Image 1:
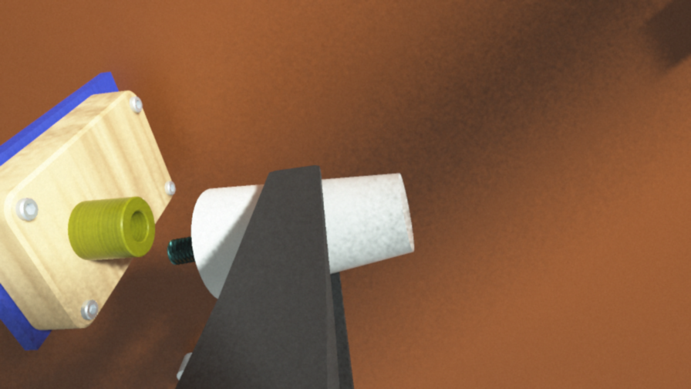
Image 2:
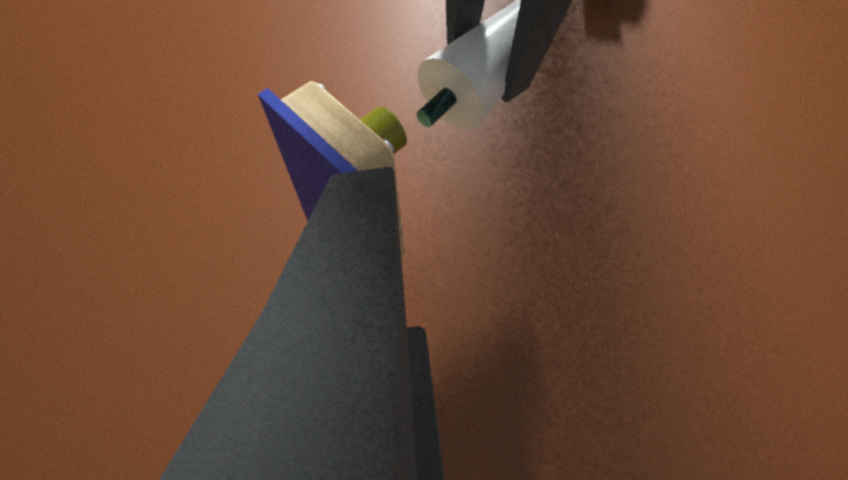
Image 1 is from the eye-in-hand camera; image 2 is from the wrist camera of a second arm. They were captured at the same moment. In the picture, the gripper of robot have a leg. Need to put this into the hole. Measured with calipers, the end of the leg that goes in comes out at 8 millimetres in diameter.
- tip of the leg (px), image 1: [174, 252]
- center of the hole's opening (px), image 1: [139, 226]
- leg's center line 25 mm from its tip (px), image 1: [251, 239]
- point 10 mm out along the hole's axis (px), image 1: [171, 224]
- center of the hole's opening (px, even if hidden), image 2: [392, 126]
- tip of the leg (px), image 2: [423, 119]
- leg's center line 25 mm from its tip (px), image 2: [464, 82]
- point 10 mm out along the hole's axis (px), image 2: [411, 112]
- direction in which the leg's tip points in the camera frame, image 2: [-0.65, 0.67, -0.36]
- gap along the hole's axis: 9 mm
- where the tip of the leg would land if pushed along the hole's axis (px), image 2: [405, 132]
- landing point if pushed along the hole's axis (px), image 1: [145, 254]
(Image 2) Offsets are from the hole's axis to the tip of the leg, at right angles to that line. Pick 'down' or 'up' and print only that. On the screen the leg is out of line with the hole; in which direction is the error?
down
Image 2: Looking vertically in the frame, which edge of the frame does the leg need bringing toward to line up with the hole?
The top edge
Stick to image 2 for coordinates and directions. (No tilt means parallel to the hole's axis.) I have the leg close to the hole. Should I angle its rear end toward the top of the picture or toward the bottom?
Bottom
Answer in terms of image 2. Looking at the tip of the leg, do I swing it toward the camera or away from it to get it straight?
Away
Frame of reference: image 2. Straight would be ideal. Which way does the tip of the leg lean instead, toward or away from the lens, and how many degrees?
Toward the lens, 3.9°
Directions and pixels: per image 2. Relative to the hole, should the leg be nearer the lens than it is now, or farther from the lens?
Farther
